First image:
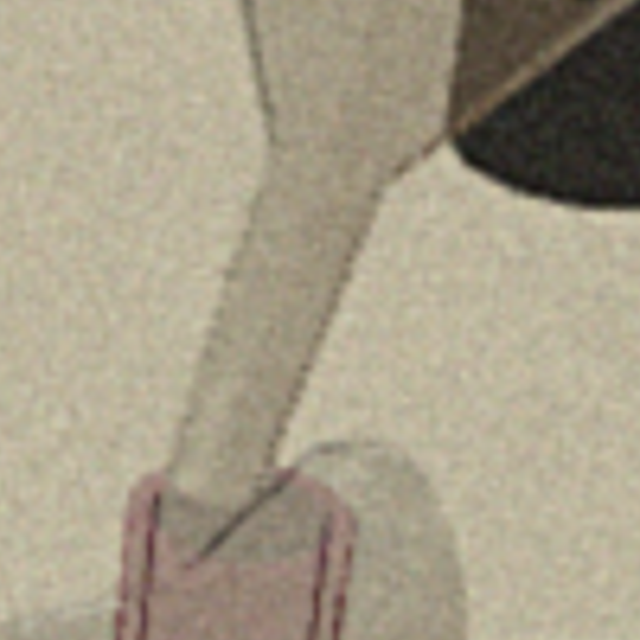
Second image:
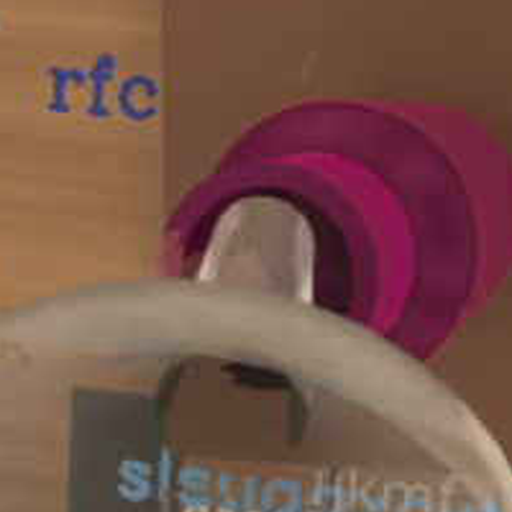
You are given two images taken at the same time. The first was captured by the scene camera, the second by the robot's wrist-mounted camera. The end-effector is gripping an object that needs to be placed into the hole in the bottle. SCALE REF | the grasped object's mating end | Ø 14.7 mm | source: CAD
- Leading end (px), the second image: (263, 244)
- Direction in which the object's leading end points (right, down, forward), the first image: [-0.34, 0.90, 0.27]
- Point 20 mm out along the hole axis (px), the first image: (258, 368)
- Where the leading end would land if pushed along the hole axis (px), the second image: (271, 242)
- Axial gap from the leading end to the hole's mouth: 3.8 mm
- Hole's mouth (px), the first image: (241, 515)
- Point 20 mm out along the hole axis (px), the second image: (224, 295)

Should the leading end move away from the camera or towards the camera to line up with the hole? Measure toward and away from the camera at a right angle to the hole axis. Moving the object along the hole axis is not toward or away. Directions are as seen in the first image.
Away

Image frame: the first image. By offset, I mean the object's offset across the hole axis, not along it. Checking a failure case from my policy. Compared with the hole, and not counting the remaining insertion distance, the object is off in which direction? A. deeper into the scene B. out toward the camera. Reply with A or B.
B
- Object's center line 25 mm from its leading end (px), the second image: (245, 336)

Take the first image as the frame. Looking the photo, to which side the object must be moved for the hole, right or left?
Right

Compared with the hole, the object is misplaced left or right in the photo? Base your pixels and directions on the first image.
Left
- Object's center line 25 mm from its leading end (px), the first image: (280, 292)

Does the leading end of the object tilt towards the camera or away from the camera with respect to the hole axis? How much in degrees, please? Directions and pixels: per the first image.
14° towards
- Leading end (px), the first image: (208, 487)
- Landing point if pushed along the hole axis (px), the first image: (205, 515)
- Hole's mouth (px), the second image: (266, 277)
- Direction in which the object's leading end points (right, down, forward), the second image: [0.00, -0.57, 0.82]

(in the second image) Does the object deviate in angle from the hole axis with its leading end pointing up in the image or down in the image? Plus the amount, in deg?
18° up

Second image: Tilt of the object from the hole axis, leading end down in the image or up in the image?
Up
